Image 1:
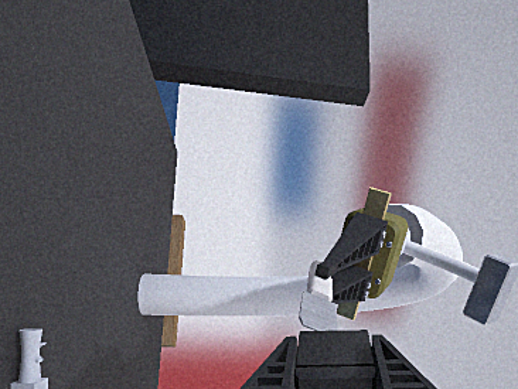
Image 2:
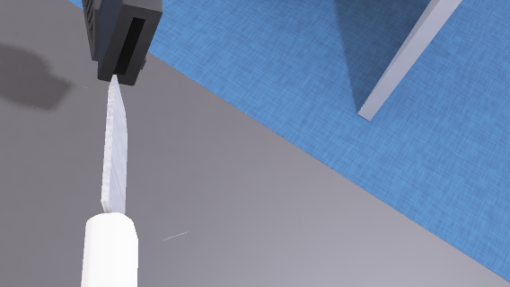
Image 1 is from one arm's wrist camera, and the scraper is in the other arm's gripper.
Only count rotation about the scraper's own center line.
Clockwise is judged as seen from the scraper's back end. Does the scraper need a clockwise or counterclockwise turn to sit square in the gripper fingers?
Clockwise
